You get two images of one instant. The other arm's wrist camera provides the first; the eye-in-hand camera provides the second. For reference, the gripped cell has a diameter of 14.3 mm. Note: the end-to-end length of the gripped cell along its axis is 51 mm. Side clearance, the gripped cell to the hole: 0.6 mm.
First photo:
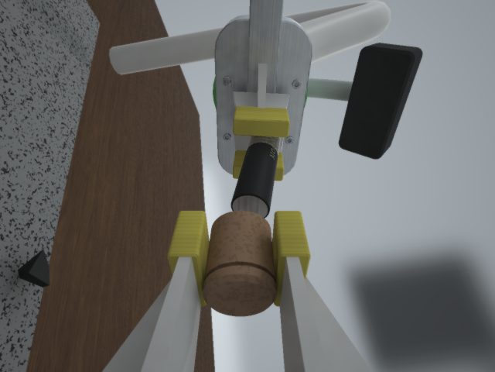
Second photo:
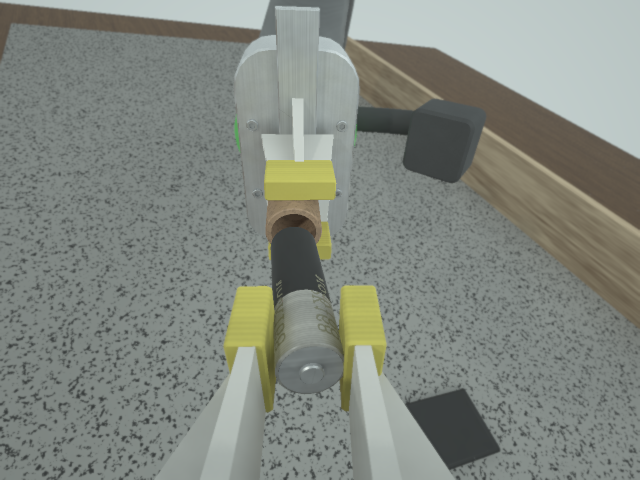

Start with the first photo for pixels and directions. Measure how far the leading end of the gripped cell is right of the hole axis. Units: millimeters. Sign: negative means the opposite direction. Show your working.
Tip at (249, 208), hole at (241, 231)
Gap along the axis ≈ 11.2 mm
Pushed straight in, it lands at (250, 232)
Its miss has a component of 9.1 px right
Scale that way ≈ 3.05 px/mm
Offset = 9.1 / 3.05 = 3.0 mm
So: 3.0

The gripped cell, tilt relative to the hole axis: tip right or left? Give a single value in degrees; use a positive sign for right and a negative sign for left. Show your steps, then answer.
Tip at (249, 208)
30 mm back along its center line: (261, 159)
If it were straight, that would be at (249, 162)
The difference has a component of 11.4 px right
At about 2.27 px/mm, that's 11.4 / 2.27 = 5.0 mm
Its back end leans asin(5.0 / 30) = 10° that way, so its tip points left
So: -10

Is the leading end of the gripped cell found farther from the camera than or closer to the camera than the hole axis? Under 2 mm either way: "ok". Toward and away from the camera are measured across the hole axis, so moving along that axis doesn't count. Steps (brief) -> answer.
The first photo: tip at (249, 208), hole at (241, 231)
The second photo: tip at (293, 246), hole at (293, 232)
Let g be the gap along the axis, d the offset away from the first photo's camera, and s the offset to the right in the first photo
s ≈ 3.0 mm
In the first photo it looks 8.1 mm out along the axis: 0.74 g - 0.68 d + 0.01 s = 8.1
In the second photo it looks -0.2 mm across the axis (right is positive): -1.0 d = -0.2
Solving: g = 11.1 mm, d = 0.2 mm
So: ok

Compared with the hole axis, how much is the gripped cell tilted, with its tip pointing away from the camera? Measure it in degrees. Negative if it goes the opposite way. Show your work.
Tip at (249, 208)
30 mm back along its center line: (261, 159)
If it were straight, that would be at (249, 162)
The difference has a component of 3.7 px closer to the camera
At about 1.91 px/mm, that's 3.7 / 1.91 = 1.9 mm
Its back end leans asin(1.9 / 30) = 4° that way, so its tip points farther from the camera
So: 4

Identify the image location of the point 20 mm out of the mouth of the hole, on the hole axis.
(242, 192)

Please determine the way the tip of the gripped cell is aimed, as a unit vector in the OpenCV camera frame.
[-0.17, 0.66, -0.73]

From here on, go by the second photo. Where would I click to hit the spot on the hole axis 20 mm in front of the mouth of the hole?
(294, 272)

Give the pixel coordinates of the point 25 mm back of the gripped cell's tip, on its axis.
(300, 294)

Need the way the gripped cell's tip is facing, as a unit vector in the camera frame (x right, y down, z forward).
[-0.13, -0.48, 0.87]

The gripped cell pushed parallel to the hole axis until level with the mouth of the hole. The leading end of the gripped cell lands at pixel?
(293, 225)

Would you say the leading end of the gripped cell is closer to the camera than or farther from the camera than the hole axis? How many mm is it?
3.0 mm closer
